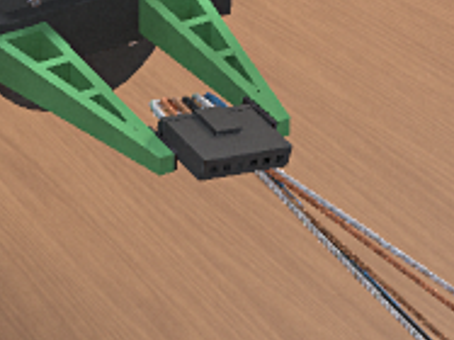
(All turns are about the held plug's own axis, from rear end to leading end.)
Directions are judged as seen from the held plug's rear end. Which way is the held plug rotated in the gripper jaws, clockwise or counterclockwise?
counterclockwise
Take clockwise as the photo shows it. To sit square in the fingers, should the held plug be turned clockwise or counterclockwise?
counterclockwise
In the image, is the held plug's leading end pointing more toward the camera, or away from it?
toward
